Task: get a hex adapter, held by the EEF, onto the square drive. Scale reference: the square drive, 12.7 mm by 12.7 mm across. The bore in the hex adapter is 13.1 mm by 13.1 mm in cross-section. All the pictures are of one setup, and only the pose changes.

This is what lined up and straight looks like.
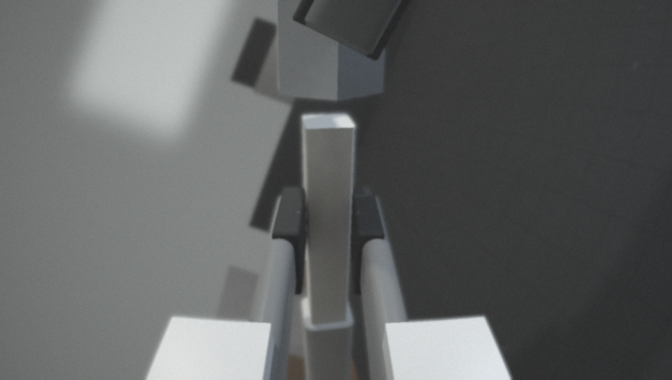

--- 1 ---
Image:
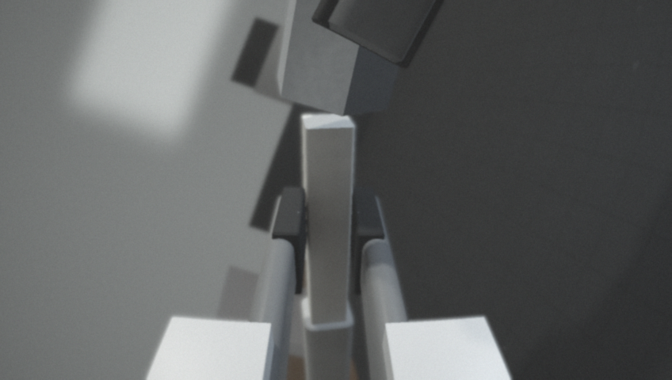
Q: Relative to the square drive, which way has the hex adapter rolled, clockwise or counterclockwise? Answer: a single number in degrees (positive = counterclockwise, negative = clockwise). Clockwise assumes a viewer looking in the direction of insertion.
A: 3

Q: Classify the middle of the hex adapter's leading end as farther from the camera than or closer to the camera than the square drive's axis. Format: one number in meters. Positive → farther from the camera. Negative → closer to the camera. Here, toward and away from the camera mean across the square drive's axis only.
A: -0.0056

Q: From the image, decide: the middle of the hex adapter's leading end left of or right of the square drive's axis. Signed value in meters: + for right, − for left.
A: 0.0006

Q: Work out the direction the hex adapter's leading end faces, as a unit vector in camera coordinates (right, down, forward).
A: [-0.20, 0.81, 0.55]

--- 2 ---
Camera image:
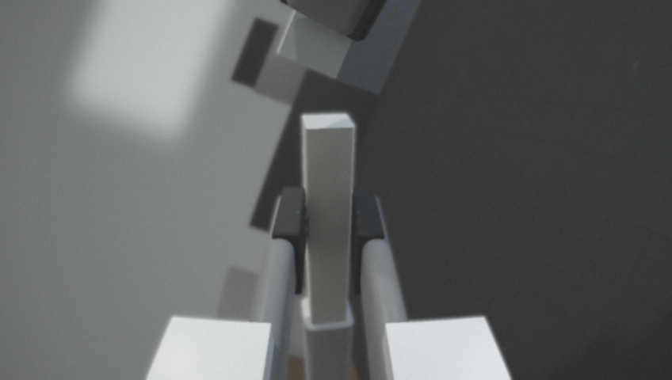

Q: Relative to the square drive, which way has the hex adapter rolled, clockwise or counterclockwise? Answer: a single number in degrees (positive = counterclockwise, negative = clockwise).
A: 0

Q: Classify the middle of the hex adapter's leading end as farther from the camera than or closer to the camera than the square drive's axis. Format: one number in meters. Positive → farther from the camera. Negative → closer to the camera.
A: -0.0040

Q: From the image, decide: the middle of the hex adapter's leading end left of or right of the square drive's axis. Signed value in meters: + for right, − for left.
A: -0.0007

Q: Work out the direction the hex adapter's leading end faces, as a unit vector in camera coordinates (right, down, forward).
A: [-0.38, 0.87, 0.31]

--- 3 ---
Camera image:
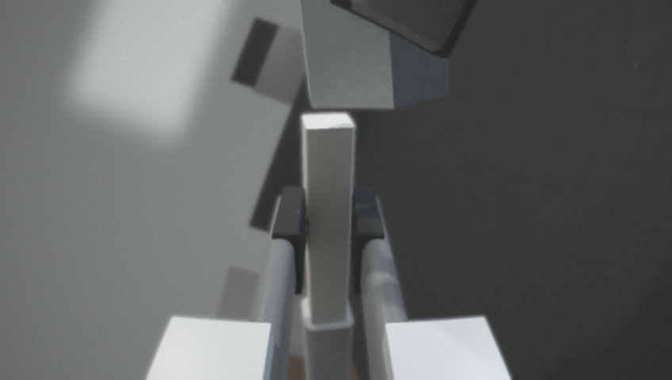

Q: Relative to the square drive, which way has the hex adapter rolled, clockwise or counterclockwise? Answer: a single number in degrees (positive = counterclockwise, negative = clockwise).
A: -3

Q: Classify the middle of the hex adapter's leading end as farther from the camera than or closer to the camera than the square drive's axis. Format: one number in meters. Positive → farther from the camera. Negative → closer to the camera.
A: -0.0233

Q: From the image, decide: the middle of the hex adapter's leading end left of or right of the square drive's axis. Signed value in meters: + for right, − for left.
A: 0.0106

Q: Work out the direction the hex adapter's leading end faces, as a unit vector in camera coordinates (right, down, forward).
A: [0.10, 0.91, 0.41]

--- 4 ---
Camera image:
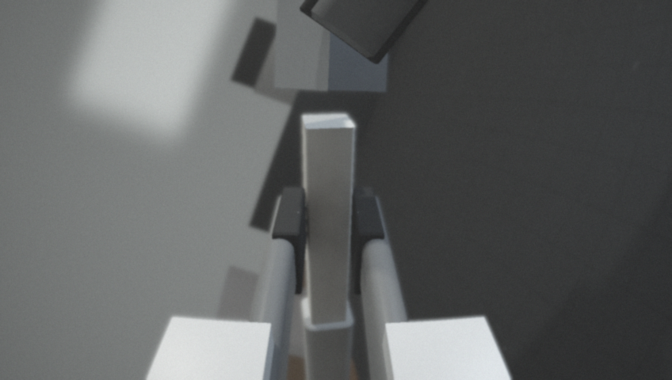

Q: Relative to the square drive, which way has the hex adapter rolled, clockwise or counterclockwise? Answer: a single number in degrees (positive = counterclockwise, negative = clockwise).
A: -12

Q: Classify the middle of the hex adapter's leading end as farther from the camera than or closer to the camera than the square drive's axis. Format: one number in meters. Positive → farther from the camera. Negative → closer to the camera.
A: -0.0053

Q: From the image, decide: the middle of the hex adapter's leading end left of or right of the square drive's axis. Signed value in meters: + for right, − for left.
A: 0.0009

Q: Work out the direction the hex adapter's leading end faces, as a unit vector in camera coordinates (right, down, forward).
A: [-0.04, 0.95, 0.30]

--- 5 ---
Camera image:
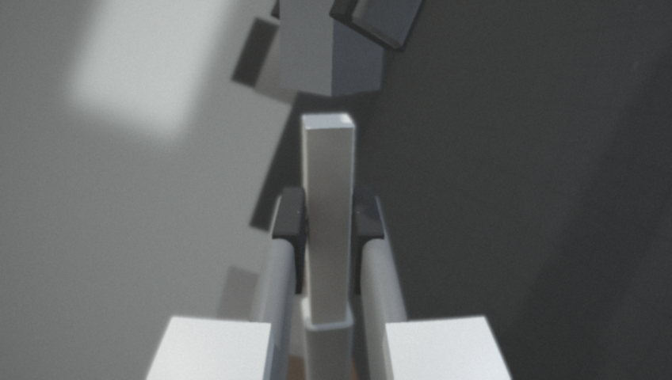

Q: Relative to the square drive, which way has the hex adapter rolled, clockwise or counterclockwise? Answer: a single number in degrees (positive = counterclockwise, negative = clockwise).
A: -8

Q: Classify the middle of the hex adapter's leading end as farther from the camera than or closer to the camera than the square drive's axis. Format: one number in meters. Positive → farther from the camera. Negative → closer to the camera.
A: 0.0055

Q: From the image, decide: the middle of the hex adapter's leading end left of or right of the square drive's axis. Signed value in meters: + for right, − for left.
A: 0.0006

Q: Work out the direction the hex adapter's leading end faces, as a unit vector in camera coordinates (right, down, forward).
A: [-0.03, 0.85, 0.53]

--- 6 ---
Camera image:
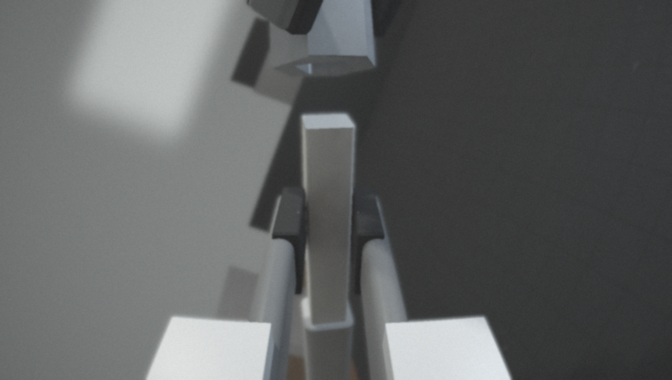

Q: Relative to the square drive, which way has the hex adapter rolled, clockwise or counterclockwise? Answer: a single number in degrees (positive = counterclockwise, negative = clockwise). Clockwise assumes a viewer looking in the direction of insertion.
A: -23

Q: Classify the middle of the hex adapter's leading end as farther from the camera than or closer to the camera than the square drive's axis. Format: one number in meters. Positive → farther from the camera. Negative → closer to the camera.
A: 0.0059

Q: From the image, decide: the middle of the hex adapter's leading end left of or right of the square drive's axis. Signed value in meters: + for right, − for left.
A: -0.0007

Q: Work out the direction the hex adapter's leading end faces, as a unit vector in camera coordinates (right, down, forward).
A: [0.05, 0.99, 0.12]

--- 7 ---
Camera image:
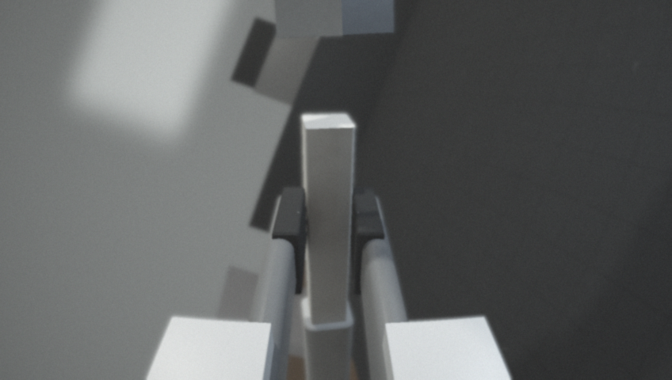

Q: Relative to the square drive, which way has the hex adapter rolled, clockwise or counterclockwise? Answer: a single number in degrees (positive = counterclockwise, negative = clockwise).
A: 0

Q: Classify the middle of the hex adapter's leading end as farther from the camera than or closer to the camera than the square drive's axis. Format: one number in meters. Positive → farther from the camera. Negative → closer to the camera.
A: -0.0072

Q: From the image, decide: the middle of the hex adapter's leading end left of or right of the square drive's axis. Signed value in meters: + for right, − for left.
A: 0.0008

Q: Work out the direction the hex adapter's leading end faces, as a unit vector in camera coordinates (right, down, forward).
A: [0.04, 0.90, 0.44]
